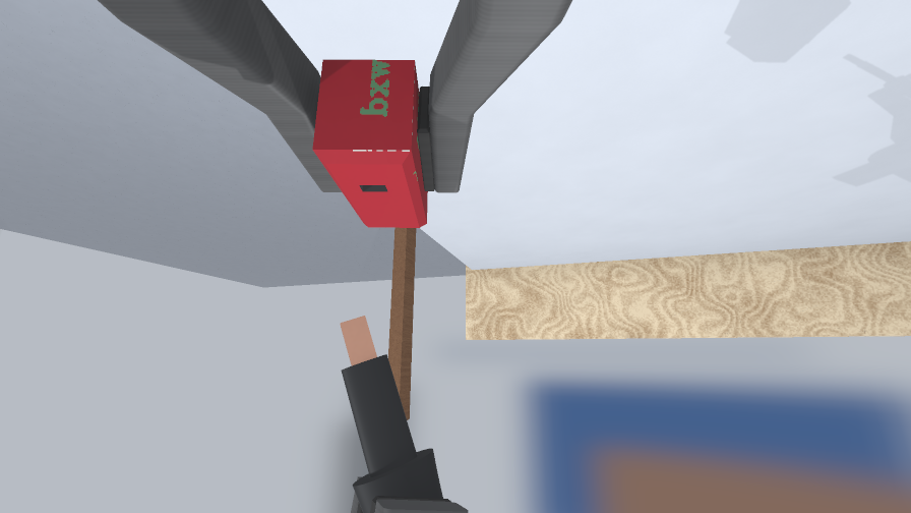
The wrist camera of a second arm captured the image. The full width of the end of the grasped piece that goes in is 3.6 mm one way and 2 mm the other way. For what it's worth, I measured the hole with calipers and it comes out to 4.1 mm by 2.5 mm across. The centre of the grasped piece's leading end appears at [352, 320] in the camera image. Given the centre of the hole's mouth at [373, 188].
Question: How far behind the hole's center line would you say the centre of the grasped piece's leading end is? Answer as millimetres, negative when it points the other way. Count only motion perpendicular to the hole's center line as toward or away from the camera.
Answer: 0
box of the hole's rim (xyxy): [359, 185, 388, 191]
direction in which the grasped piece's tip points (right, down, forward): [-0.34, -0.91, 0.24]
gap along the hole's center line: 21 mm
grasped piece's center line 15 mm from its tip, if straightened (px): [344, 433]
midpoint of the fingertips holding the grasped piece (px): [405, 491]
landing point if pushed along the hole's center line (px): [362, 188]
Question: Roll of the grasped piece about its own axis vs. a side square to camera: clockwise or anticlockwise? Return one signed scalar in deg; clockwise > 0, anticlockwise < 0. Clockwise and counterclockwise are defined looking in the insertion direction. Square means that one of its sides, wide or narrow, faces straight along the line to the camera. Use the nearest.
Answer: 2.6
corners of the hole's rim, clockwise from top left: [359, 185], [385, 185], [388, 191], [362, 191]
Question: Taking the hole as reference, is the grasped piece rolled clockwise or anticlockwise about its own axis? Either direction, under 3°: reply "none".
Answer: clockwise
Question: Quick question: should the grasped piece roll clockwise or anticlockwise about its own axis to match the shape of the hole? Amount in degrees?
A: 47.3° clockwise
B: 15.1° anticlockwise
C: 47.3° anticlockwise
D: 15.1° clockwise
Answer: B
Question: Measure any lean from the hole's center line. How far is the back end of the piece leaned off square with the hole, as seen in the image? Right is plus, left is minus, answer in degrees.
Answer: 19.4°
